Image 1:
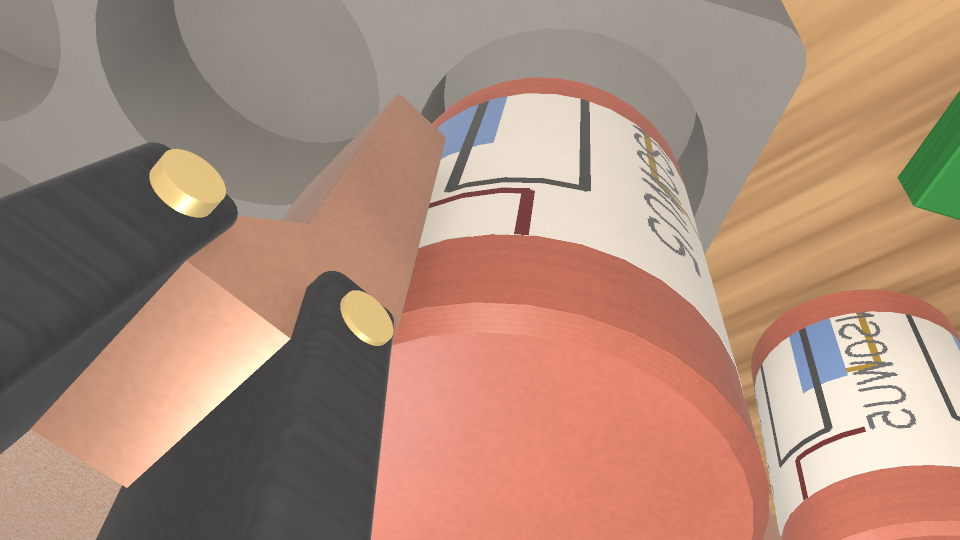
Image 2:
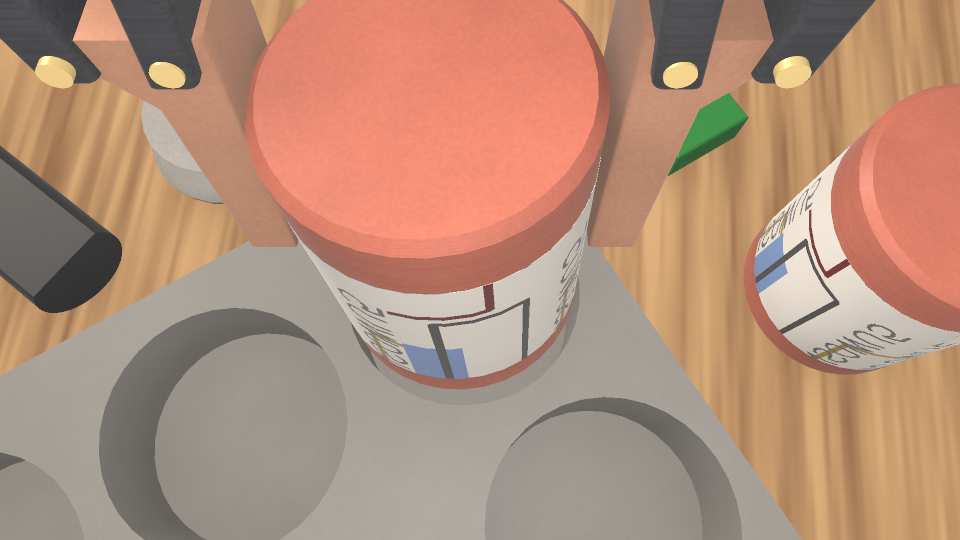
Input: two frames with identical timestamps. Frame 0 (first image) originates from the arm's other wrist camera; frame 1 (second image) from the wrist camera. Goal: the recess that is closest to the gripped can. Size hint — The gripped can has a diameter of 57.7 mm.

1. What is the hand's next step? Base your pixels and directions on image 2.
Swing the gripped can's back end 2 degrees right and 7 degrees toward the camera, pivoting on its leading end. Then slide it straight in.
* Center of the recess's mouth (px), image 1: [555, 174]
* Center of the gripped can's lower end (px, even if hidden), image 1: [540, 213]
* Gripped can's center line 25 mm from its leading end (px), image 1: [532, 277]
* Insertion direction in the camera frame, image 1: [0.17, -0.60, 0.78]
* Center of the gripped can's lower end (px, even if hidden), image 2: [460, 280]
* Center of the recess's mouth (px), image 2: [463, 287]
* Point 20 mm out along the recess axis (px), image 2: [461, 265]
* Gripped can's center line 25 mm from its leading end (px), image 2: [452, 237]
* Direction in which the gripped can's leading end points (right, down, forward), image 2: [0.05, 0.40, 0.91]
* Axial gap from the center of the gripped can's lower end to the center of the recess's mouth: 14.3 mm
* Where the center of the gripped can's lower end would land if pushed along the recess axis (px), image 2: [462, 295]
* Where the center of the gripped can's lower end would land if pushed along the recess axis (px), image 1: [547, 178]
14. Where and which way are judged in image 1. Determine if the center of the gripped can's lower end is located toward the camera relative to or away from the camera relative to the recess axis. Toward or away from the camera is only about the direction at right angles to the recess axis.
Away
